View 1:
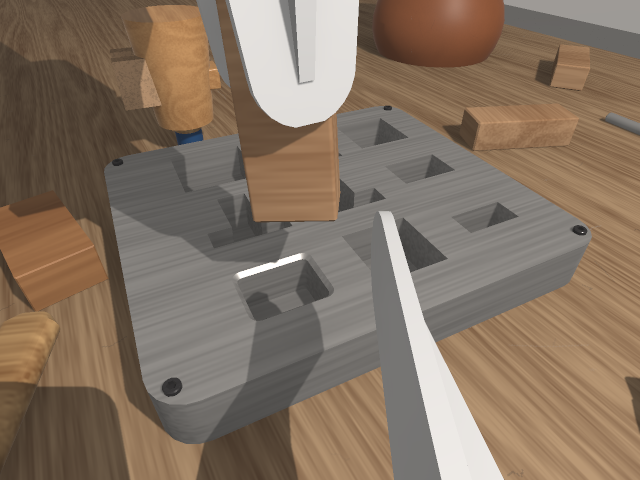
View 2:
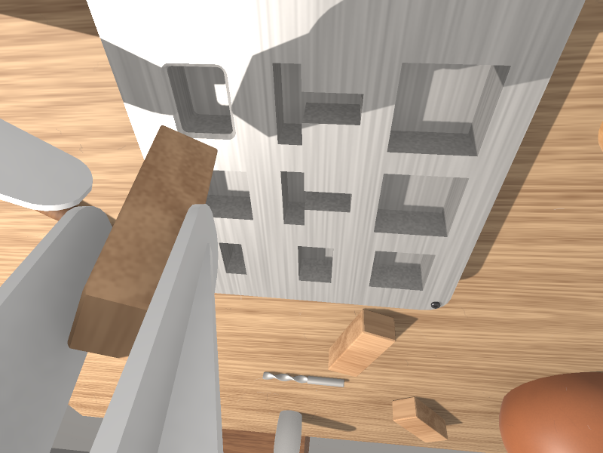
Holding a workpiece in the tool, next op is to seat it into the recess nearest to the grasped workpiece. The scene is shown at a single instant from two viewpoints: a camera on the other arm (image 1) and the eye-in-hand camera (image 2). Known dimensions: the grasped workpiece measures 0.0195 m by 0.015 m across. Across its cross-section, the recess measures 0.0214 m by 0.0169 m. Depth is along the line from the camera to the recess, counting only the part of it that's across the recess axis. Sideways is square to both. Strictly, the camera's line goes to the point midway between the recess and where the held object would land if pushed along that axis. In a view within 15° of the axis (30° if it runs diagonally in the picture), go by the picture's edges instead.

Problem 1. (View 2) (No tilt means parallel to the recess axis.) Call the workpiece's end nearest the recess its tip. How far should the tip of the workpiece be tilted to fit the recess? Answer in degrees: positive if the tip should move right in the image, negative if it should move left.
+6°
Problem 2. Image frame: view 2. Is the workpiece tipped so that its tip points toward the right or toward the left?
Its tip points toward the left.
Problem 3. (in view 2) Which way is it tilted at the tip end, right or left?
left
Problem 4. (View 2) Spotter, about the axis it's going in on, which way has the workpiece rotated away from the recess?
Clockwise
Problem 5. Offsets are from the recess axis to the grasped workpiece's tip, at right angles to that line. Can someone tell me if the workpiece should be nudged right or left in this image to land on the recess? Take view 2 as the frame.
It should be nudged left.
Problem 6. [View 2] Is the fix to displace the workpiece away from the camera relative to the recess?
No
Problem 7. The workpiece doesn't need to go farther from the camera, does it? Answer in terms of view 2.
No, it doesn't.
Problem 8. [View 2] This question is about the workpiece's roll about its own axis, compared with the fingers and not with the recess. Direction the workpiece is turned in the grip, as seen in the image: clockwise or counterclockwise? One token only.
clockwise
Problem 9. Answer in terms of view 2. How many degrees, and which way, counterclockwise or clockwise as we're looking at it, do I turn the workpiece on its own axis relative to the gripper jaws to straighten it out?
31 degrees counterclockwise
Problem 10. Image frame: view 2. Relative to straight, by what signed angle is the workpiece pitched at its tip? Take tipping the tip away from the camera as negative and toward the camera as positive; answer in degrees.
-5°
